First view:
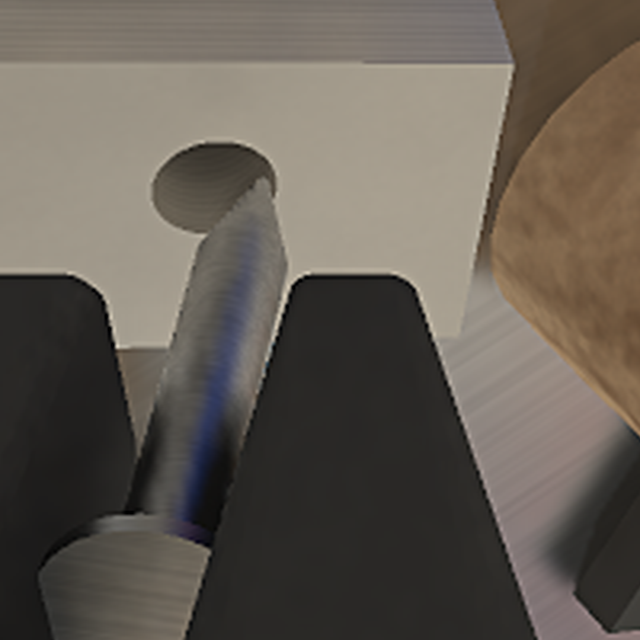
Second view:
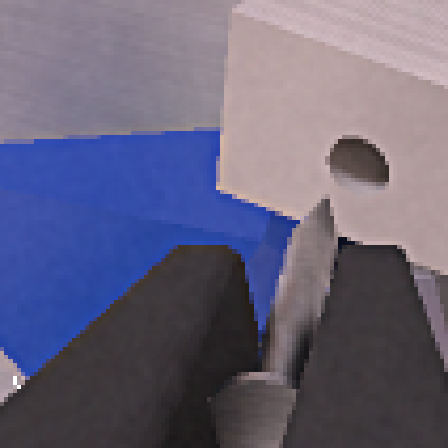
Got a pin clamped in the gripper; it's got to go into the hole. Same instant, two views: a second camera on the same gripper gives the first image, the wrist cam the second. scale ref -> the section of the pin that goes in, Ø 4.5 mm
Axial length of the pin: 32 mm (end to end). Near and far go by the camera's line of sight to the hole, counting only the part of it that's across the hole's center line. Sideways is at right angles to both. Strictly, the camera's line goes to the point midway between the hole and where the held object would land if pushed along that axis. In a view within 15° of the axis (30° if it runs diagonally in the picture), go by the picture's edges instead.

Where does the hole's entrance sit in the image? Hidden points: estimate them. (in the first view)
(214, 188)

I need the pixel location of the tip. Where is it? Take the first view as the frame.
(262, 183)

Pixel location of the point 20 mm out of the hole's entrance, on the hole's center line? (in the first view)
(272, 467)

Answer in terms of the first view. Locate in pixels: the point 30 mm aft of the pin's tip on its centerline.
(158, 587)

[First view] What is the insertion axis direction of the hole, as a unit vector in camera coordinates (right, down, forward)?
[-0.28, -0.74, 0.62]

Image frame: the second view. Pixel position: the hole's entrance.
(358, 167)

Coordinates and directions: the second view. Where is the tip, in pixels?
(325, 199)

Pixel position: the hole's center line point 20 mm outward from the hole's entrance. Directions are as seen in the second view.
(263, 262)

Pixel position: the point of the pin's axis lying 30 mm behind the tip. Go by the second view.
(271, 410)

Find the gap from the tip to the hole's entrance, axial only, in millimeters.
3 mm

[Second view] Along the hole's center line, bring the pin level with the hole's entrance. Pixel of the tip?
(338, 186)

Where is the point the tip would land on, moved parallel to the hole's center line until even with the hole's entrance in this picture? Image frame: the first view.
(254, 146)

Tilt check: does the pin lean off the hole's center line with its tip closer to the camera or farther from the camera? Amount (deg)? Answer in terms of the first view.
Farther, 9°

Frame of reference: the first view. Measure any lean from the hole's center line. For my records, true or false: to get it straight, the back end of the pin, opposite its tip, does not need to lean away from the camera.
False

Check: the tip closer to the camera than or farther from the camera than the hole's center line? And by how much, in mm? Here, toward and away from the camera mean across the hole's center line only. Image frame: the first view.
Closer, 2 mm

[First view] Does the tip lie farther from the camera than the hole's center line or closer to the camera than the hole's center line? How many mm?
Closer, 2 mm

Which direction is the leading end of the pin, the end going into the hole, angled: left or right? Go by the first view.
right

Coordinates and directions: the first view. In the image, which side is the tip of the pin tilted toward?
Right

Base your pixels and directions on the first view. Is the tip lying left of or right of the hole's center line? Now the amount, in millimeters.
Right, 2 mm

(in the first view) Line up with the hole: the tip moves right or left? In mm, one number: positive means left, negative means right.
2
